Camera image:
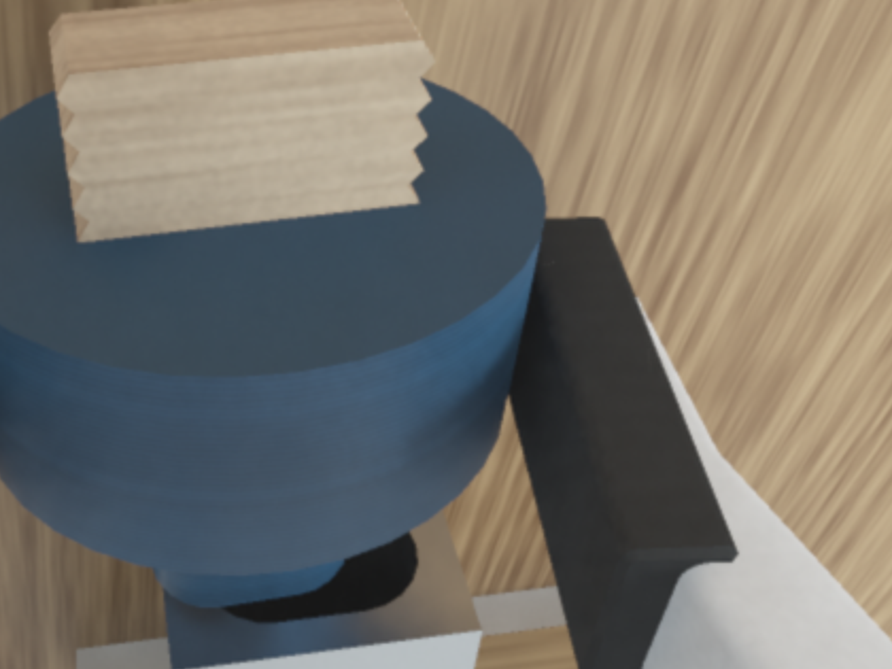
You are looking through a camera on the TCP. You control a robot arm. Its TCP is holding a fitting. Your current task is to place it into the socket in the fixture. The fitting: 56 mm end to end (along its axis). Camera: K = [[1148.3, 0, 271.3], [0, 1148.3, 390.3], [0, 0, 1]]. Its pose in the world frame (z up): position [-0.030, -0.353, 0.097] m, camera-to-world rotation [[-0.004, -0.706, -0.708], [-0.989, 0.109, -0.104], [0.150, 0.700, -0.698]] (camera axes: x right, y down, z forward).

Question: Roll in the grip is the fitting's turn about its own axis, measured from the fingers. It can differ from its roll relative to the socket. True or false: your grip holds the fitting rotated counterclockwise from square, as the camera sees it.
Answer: True

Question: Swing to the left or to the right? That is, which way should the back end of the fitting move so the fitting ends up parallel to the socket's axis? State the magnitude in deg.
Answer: 0 deg

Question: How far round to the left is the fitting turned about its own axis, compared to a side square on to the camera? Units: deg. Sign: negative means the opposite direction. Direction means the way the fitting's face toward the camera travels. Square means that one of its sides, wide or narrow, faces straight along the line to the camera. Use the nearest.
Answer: -9

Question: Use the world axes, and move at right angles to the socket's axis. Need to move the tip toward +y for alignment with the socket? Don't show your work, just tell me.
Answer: No

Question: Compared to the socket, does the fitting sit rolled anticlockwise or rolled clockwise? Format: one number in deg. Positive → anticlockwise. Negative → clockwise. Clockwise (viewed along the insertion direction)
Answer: 2

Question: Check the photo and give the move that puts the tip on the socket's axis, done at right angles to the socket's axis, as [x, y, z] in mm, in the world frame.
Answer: [0.0, -5.9, 0.5]

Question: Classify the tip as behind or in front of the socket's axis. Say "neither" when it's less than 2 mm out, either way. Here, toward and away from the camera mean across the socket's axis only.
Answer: neither
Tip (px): (249, 555)
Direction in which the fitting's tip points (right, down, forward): [0.00, 0.71, 0.71]
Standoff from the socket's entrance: 1.0 mm
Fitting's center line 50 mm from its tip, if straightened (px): (237, 115)
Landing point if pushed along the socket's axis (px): (250, 562)
